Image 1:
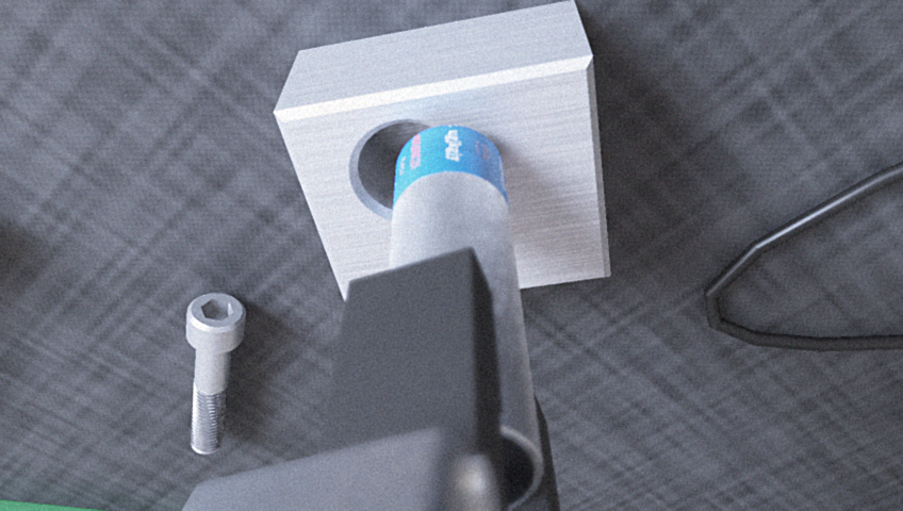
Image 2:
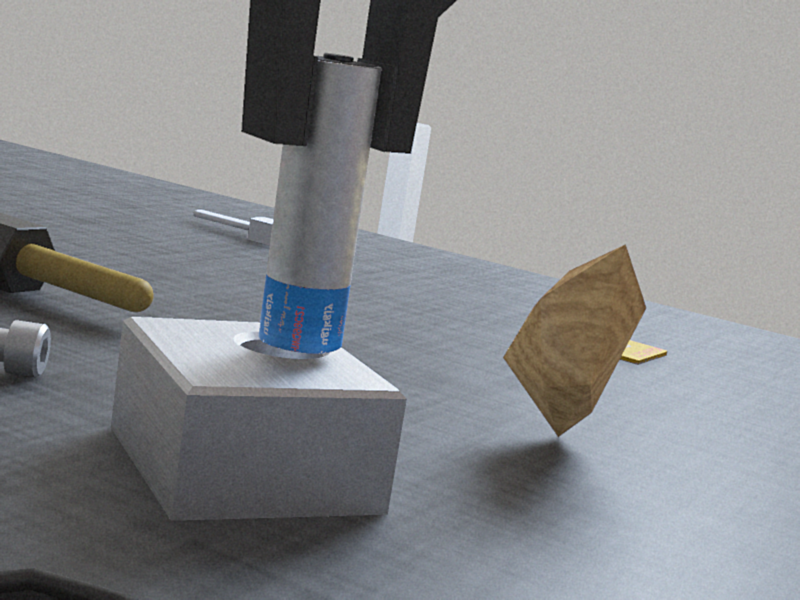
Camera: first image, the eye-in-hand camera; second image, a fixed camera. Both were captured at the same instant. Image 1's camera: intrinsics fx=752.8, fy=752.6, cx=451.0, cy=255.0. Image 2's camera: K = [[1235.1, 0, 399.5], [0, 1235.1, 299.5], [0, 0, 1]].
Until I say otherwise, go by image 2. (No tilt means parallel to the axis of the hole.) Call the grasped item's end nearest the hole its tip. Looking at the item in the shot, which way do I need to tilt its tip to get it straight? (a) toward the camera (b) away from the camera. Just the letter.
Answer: a

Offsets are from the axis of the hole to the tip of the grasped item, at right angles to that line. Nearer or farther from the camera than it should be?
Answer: nearer

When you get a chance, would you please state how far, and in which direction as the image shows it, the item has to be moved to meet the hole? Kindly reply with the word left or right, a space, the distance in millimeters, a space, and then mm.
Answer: left 4 mm

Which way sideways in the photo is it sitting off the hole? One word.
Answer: right
